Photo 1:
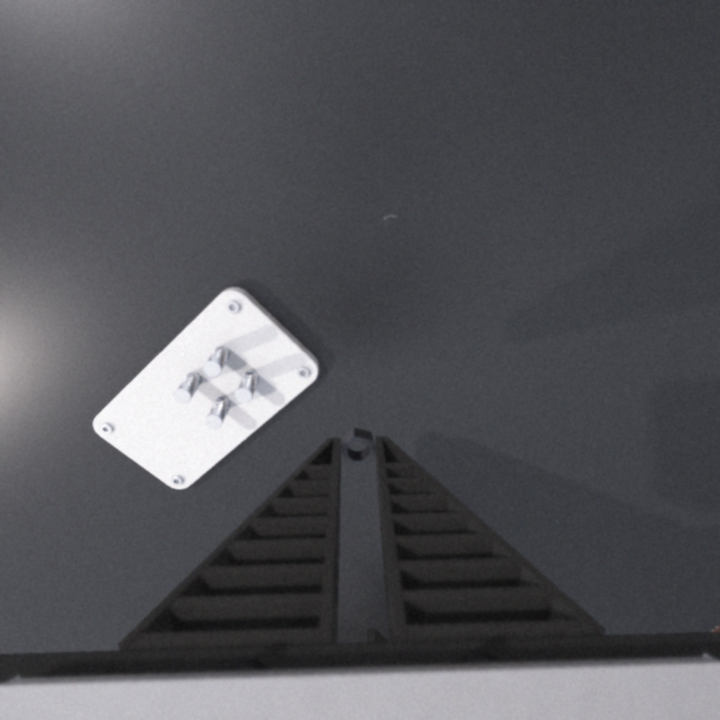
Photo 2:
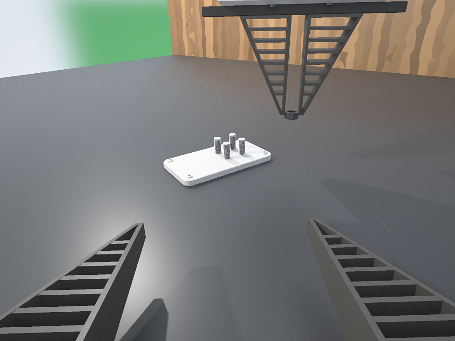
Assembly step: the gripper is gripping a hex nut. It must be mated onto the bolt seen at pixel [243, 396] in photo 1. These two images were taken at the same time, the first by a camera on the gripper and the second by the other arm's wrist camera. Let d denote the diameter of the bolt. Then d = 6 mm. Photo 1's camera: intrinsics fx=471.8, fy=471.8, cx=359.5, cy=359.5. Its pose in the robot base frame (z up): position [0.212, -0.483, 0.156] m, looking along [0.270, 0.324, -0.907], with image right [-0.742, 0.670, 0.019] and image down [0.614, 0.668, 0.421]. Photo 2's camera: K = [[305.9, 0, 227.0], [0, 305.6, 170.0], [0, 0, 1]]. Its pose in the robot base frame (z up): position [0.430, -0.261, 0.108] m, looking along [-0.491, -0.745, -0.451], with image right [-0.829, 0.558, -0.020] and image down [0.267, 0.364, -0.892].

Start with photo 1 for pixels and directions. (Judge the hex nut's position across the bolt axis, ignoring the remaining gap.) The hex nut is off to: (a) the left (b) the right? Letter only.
b
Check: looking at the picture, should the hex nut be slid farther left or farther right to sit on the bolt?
Farther left
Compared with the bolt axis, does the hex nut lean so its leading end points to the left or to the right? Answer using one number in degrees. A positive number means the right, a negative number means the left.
-1.0
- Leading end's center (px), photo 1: x=357, y=442
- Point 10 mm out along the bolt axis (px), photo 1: x=236, y=411
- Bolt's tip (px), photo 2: x=241, y=138
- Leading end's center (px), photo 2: x=290, y=118
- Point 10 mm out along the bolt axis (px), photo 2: x=241, y=127
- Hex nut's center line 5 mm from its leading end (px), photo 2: x=291, y=111
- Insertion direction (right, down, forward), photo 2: [0.02, 0.89, 0.45]
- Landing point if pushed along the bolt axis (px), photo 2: x=289, y=142
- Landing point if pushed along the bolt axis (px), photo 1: x=356, y=408
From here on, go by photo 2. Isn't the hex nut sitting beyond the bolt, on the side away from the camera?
No
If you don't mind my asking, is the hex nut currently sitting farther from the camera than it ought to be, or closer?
closer
